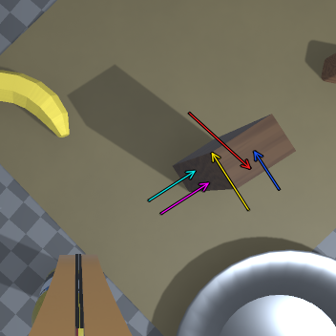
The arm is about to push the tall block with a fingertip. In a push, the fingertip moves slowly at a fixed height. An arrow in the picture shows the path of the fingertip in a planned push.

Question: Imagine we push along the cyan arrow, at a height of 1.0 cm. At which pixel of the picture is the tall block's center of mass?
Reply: (223, 159)

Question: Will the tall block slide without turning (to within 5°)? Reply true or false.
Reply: true
